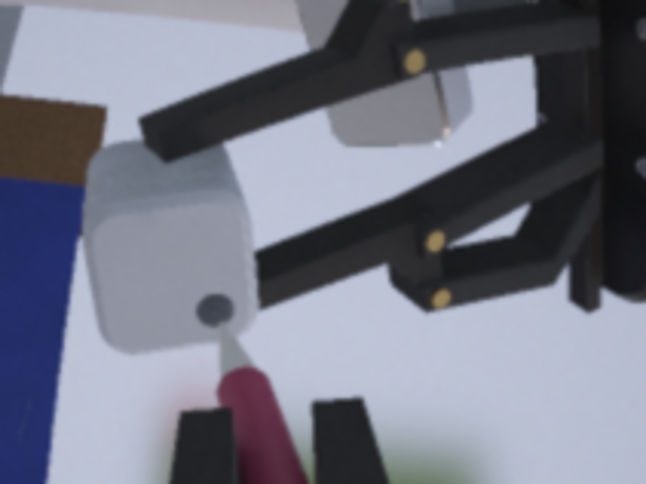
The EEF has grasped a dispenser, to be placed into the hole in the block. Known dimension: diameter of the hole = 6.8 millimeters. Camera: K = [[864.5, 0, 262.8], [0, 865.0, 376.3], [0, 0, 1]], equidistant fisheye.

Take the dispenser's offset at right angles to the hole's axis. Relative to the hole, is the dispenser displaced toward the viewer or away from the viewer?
Toward the viewer

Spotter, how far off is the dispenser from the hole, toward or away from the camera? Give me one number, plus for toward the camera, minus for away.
+6 mm

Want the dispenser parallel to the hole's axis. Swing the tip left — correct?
no

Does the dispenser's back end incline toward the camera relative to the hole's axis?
yes

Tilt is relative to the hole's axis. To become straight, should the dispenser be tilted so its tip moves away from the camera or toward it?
It should be tilted so its tip moves toward the camera.
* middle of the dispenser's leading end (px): (222, 325)
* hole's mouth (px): (215, 310)
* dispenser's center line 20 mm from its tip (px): (244, 391)
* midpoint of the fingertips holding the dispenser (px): (274, 447)
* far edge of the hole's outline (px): (218, 326)
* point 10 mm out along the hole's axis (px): (221, 339)
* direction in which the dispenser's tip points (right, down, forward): [-0.19, -0.50, 0.85]
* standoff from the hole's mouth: 16 mm
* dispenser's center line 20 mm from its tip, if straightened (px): (239, 398)
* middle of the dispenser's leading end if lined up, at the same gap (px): (225, 358)
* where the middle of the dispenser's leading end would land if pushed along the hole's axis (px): (212, 279)
